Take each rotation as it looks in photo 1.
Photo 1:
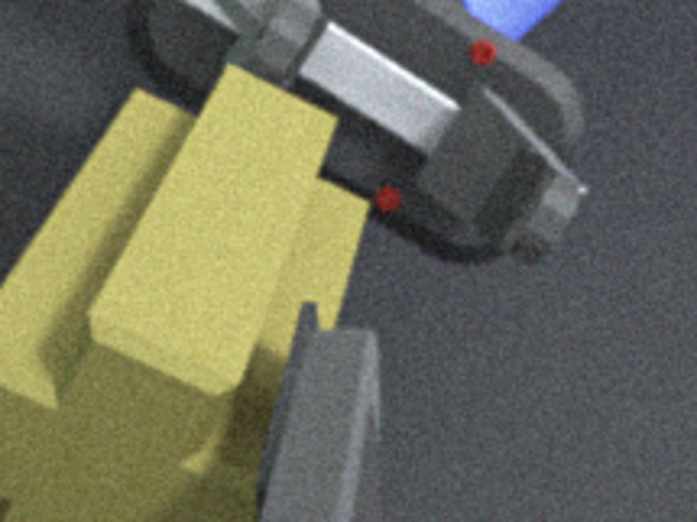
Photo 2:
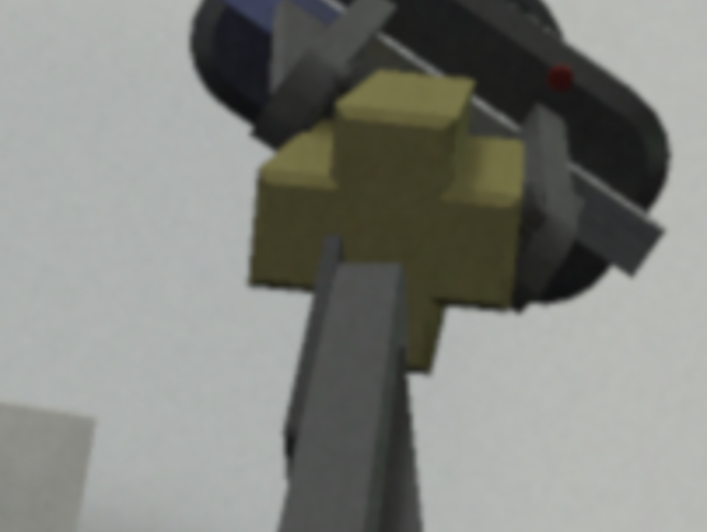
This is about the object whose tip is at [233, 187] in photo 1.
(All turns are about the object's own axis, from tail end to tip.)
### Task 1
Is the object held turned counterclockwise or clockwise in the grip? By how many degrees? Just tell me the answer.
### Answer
clockwise, 28.7°

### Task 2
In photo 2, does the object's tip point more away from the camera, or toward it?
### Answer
toward

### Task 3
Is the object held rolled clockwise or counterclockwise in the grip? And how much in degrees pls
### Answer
clockwise, 28.7°
